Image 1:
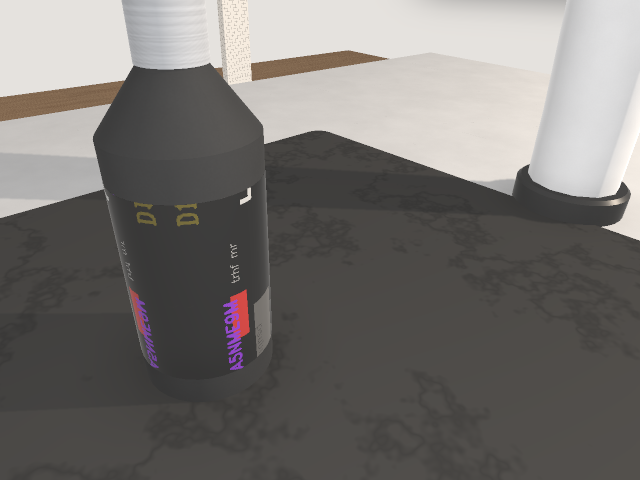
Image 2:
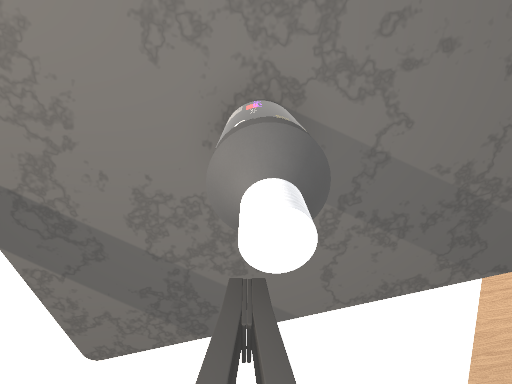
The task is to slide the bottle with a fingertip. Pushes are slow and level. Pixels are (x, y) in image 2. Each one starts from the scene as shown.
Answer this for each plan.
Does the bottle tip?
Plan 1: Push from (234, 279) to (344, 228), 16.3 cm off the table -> Yes
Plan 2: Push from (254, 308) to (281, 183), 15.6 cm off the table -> Yes
